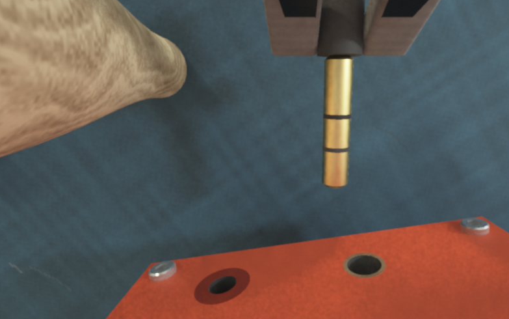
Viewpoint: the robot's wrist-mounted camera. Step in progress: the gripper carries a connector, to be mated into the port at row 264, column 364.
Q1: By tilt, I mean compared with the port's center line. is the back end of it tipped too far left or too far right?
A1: right

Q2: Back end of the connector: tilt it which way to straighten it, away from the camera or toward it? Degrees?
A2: Away from the camera, 2°

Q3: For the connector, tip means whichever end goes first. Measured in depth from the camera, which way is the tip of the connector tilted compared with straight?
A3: Away from the camera

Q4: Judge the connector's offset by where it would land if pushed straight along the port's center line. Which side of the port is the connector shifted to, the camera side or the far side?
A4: The far side, 12.8 mm.

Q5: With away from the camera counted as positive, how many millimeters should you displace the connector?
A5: -12.8 mm

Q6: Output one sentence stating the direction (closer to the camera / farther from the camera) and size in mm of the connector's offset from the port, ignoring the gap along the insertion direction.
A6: The connector is 12.8 mm farther from the camera.

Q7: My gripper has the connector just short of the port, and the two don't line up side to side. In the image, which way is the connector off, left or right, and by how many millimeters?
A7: Left, 4.7 mm
